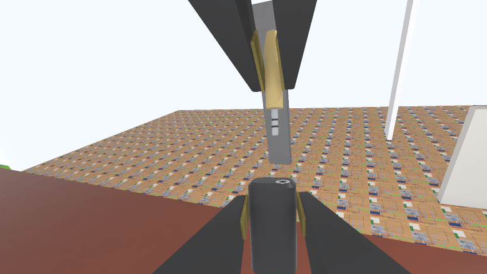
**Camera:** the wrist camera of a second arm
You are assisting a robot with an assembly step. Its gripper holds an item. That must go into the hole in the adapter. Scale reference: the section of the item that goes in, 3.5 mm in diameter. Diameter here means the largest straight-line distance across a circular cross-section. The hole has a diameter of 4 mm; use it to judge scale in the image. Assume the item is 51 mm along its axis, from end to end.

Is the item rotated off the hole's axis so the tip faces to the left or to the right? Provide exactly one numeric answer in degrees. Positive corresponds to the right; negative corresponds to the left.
0

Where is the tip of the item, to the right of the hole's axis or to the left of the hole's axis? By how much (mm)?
left, 3 mm

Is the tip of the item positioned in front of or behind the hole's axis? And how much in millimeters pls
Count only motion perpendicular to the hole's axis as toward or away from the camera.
Unclear from this view: probably between 2 mm behind and 12 mm behind. I'd look again from closer, or from another side.

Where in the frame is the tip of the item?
(275, 135)

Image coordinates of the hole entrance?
(282, 181)

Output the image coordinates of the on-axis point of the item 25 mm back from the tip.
(273, 86)

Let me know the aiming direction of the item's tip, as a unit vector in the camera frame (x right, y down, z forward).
[0.03, 0.99, 0.13]

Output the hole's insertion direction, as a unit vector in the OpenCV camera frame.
[0.03, 0.99, 0.17]

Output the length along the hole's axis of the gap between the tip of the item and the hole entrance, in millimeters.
24 mm

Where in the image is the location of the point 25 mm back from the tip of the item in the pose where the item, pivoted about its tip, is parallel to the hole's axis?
(274, 86)

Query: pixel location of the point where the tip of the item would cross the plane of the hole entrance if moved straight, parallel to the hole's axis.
(276, 180)
